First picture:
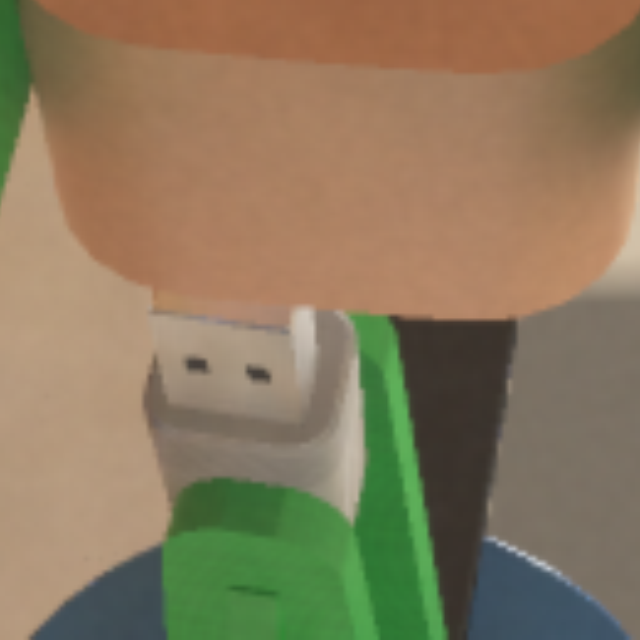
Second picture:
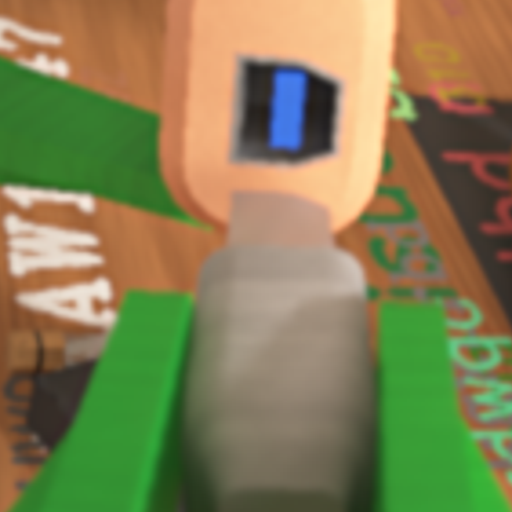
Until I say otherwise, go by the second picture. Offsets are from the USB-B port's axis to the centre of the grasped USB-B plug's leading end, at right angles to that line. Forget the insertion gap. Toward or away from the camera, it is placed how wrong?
Too far away from the camera
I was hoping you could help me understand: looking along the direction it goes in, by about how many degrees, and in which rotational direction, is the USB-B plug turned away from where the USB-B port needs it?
3° counterclockwise
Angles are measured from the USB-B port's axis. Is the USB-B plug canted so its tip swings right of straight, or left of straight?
Left
